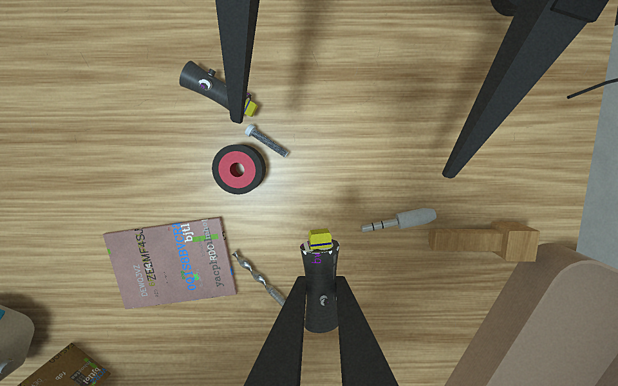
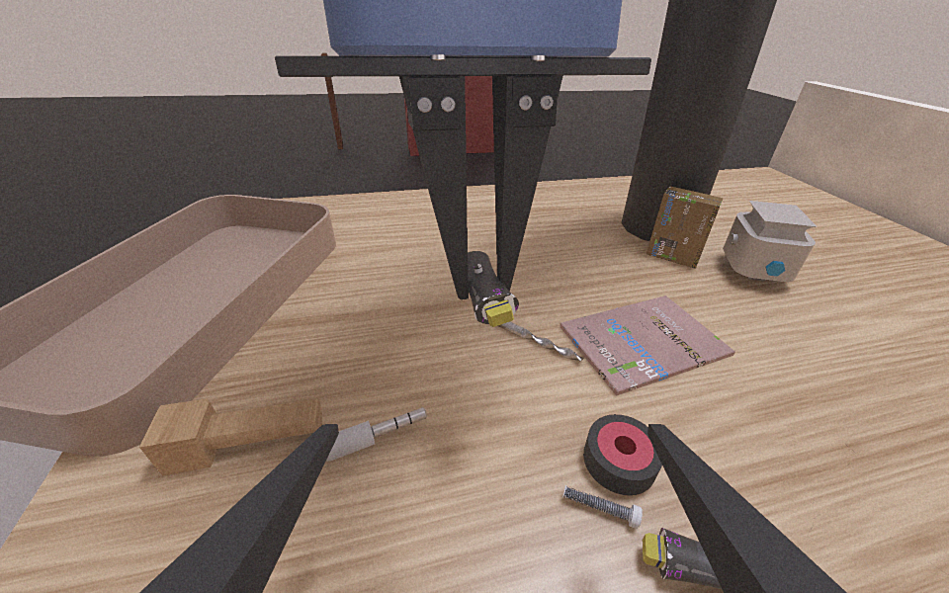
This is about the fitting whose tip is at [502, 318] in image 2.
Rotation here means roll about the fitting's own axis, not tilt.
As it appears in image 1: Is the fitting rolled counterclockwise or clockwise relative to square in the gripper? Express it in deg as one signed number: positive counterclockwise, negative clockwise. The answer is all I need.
11
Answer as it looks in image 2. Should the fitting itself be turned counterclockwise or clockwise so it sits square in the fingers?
clockwise
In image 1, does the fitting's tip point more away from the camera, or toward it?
toward
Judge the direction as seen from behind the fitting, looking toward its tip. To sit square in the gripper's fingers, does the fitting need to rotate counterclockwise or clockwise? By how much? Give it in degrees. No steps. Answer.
11° counterclockwise
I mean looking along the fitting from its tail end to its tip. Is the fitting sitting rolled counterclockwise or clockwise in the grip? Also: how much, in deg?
11° clockwise
